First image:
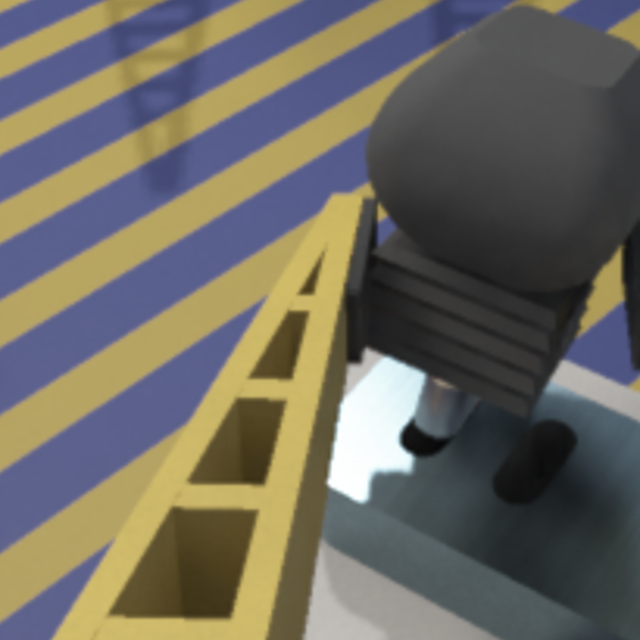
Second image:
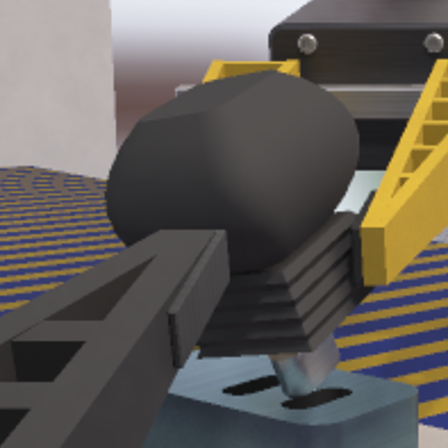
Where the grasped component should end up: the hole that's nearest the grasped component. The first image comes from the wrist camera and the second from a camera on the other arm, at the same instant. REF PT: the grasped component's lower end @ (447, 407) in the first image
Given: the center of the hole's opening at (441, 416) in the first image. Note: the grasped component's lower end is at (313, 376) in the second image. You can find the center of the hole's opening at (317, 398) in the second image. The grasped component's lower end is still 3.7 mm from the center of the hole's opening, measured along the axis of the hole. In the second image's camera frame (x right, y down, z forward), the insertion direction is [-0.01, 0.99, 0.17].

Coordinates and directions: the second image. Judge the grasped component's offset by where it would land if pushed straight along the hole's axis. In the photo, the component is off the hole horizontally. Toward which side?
The left side
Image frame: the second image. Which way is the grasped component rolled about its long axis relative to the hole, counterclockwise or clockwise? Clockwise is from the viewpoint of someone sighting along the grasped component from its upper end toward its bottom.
Counterclockwise
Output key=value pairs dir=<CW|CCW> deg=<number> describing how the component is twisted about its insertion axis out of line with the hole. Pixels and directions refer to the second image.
dir=CCW deg=11
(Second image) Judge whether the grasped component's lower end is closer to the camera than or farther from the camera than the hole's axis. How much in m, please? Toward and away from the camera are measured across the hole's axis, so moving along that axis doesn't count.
0.002 m farther
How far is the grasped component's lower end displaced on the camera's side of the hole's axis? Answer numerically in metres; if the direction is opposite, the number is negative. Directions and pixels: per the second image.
-0.002
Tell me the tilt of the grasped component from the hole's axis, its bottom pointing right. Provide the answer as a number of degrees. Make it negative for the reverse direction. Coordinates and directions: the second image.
18
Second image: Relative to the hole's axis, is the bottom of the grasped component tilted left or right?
Right
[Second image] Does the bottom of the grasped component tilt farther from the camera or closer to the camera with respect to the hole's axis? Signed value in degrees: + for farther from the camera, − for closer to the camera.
10
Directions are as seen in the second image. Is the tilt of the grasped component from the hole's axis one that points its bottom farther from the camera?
Yes
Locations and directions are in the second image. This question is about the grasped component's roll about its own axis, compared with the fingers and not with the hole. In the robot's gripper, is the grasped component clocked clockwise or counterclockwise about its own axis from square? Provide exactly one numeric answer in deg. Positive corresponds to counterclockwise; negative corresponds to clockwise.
-18
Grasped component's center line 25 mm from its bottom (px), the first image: (494, 256)
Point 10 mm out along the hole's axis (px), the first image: (439, 367)
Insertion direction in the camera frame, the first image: [0.00, 0.81, 0.58]
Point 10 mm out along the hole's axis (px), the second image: (316, 346)
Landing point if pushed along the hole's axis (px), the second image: (313, 395)
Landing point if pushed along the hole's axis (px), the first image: (448, 424)
